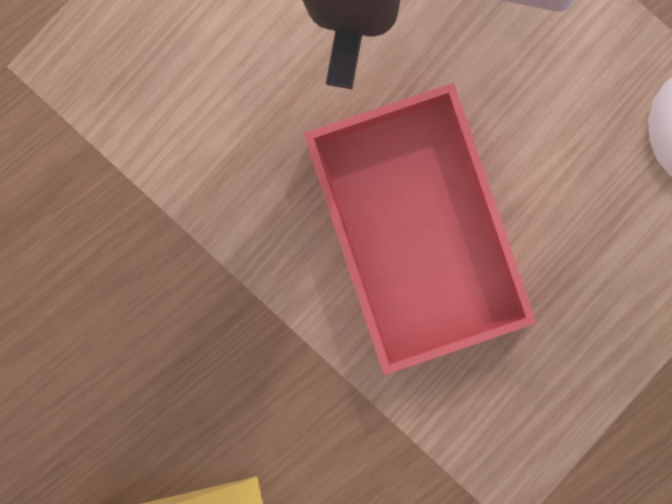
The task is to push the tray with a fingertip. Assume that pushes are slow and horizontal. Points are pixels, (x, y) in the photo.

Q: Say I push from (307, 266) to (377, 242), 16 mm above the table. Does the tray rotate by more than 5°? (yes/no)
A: no
